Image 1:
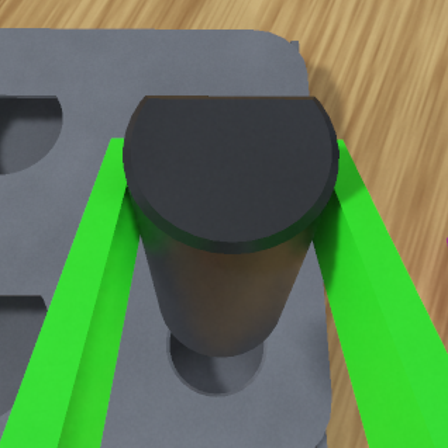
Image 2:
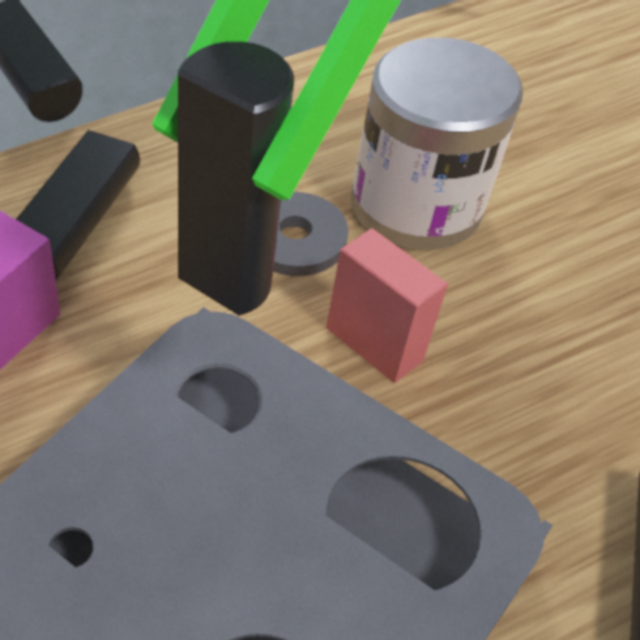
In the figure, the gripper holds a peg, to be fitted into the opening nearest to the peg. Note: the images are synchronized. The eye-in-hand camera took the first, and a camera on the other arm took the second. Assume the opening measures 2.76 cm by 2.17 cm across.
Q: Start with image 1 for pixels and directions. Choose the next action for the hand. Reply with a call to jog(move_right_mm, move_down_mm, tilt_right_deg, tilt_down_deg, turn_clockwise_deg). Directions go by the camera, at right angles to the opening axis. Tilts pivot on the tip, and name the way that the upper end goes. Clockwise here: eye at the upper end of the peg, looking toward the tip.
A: jog(-0.1, 0.0, 0, 0, 0)

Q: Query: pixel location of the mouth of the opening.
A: (216,342)

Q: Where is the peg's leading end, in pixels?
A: (220,292)

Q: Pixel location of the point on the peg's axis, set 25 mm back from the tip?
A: (223,258)

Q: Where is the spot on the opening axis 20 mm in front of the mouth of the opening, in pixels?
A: (217,328)

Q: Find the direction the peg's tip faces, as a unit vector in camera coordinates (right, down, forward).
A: [0.00, 0.48, 0.87]

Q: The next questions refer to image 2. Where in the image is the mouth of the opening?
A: (218,398)

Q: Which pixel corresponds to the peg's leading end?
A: (224,283)

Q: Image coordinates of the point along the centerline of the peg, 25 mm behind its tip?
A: (227,222)

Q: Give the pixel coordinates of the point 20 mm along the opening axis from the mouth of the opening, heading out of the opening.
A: (220,362)

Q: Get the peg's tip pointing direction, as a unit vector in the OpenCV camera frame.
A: [0.02, 0.61, 0.79]

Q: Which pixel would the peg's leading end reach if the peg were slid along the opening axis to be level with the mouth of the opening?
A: (218,398)

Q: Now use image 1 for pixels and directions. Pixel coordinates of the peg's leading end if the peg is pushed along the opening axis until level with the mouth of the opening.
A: (217,342)

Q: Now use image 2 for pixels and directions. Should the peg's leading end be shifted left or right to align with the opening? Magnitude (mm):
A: right, 0.1 mm
